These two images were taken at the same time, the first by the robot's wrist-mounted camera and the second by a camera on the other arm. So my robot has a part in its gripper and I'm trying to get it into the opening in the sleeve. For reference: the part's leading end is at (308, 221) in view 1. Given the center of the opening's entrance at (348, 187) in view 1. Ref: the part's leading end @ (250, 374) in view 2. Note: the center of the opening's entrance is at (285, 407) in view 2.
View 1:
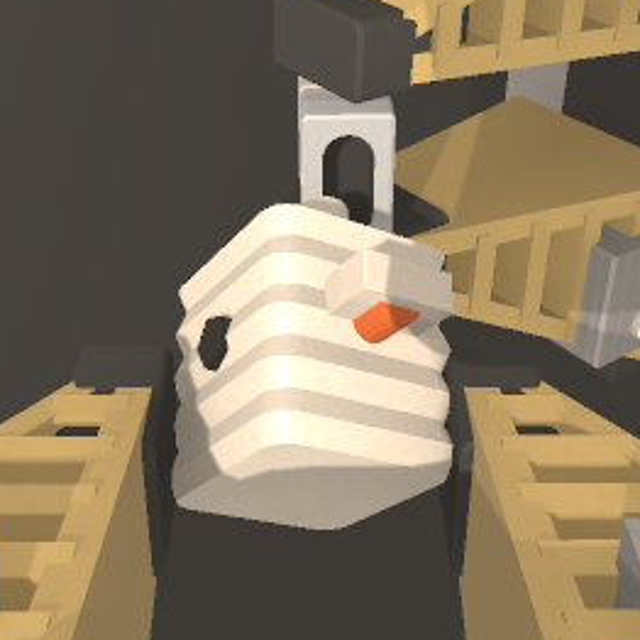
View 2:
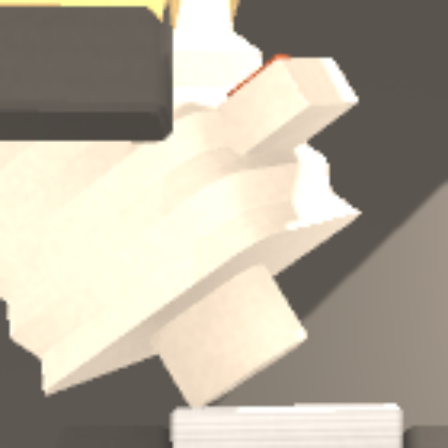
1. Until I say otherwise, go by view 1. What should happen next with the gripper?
Tilt the part's rear end 4° right and 30° towards the camera, pivoting on its tip. Twist it 31° counterclockwise, as seen from its rear end. Shift the part 5 mm right and 2 mm towards the camera. Then push it straight in.
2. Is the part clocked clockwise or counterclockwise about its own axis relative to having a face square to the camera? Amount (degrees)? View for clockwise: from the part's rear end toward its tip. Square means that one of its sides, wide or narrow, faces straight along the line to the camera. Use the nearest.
Clockwise, 31°
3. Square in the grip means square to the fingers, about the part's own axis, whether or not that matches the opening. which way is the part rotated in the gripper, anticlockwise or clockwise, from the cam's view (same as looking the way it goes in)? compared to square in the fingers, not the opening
clockwise
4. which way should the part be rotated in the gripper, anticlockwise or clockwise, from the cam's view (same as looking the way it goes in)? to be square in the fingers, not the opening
anticlockwise
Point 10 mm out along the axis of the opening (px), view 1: (353, 234)
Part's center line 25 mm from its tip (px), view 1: (307, 449)
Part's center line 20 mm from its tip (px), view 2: (116, 154)
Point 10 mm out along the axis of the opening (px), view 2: (282, 272)
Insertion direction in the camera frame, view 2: [0.02, 1.00, -0.04]
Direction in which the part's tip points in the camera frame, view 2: [0.52, 0.85, -0.05]
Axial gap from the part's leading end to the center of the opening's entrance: 3 mm
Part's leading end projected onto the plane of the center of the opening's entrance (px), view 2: (250, 409)
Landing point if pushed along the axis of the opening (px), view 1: (307, 209)
